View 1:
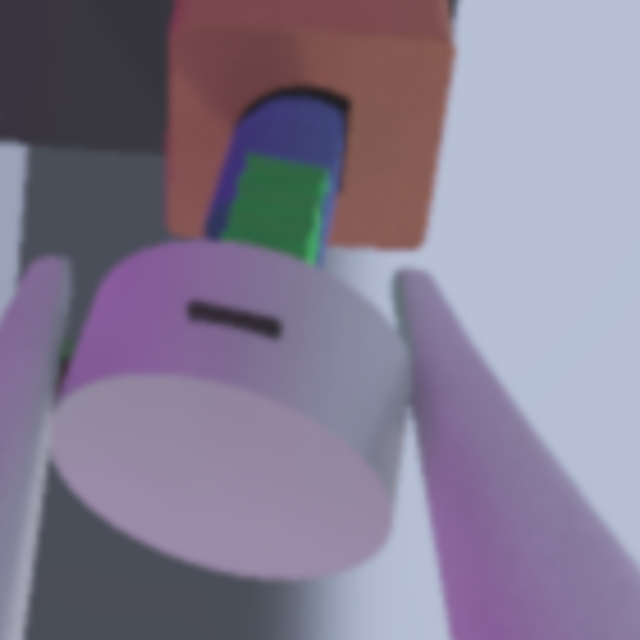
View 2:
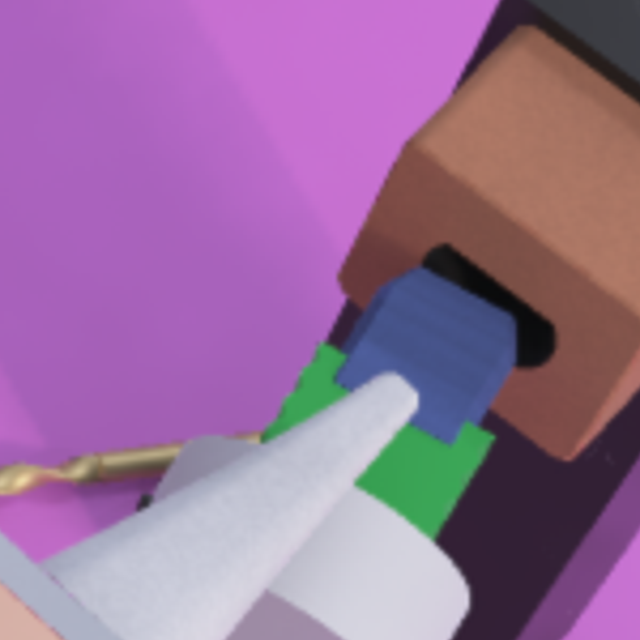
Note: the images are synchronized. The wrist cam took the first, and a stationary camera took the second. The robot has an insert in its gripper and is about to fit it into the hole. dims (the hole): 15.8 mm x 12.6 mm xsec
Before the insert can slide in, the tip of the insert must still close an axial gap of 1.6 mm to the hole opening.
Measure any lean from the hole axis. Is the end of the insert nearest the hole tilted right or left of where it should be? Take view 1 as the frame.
right

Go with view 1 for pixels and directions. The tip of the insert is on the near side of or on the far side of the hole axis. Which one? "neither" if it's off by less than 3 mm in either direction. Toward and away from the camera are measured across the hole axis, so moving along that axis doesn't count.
neither

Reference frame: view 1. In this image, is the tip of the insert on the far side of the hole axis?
no

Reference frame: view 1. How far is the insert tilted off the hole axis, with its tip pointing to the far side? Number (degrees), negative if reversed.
-10

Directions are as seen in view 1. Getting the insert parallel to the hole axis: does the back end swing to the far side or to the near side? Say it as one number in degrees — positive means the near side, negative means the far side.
10

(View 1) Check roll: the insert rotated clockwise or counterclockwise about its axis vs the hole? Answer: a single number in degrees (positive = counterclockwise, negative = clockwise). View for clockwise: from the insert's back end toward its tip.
0

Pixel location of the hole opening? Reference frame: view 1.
(303, 144)

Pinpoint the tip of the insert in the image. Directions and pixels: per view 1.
(305, 137)

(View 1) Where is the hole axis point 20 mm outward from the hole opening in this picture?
(304, 274)

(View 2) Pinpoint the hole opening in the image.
(487, 306)

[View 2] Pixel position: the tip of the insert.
(460, 303)

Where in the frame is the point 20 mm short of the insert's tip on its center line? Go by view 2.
(358, 470)

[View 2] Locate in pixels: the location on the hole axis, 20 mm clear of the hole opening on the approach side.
(363, 437)

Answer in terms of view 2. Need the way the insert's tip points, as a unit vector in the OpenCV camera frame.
[0.54, -0.82, 0.19]

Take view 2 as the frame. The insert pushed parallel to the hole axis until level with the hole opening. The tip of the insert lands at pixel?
(470, 293)

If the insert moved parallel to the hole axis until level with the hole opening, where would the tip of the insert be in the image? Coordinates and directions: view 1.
(305, 128)
